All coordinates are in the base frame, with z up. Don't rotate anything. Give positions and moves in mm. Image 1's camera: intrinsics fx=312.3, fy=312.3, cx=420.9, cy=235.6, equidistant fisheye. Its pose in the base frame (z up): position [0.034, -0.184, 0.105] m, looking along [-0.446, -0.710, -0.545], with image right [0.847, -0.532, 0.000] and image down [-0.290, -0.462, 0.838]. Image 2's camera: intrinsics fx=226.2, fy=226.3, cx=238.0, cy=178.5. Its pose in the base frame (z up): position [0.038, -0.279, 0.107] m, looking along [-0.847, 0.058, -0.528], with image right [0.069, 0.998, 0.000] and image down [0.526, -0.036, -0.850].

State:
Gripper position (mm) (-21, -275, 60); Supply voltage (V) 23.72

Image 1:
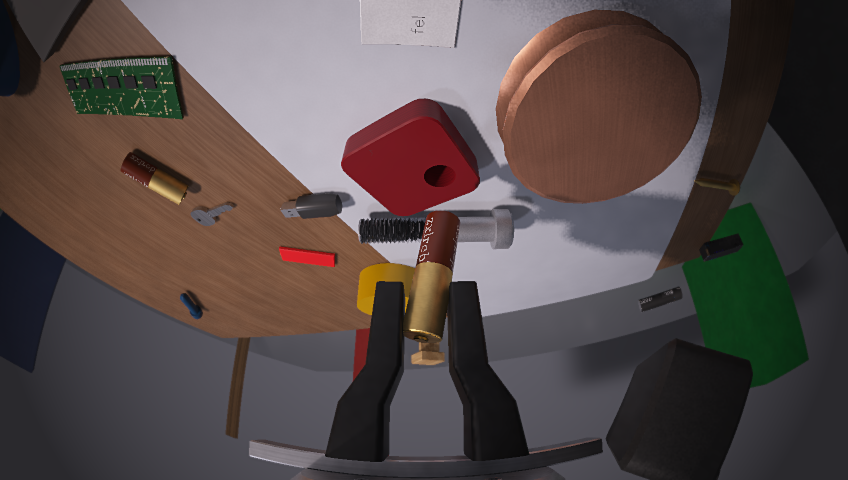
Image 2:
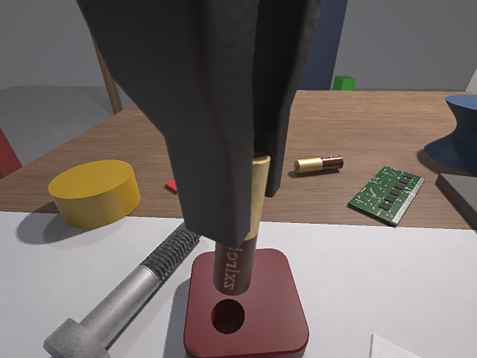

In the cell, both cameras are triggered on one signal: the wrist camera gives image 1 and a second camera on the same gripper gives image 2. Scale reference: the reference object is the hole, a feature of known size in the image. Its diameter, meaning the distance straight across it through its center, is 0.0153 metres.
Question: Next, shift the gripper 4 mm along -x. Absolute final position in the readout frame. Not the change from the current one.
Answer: (-25, -275, 60)
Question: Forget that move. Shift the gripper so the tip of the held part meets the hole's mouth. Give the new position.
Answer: (-23, -277, 32)
